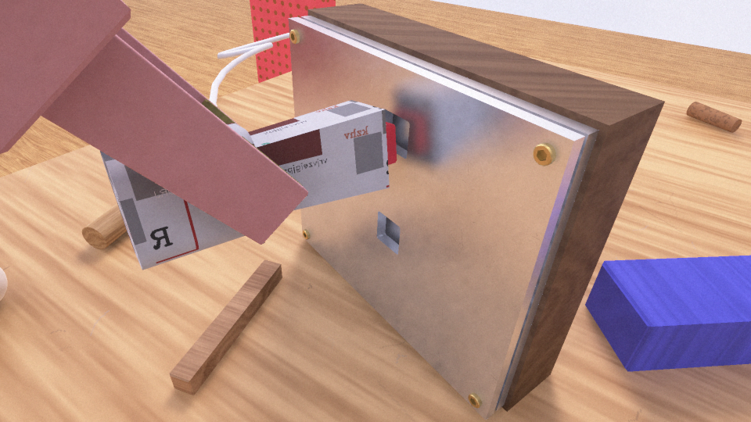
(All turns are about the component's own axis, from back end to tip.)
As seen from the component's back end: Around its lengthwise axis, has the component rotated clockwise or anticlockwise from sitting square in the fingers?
Anticlockwise
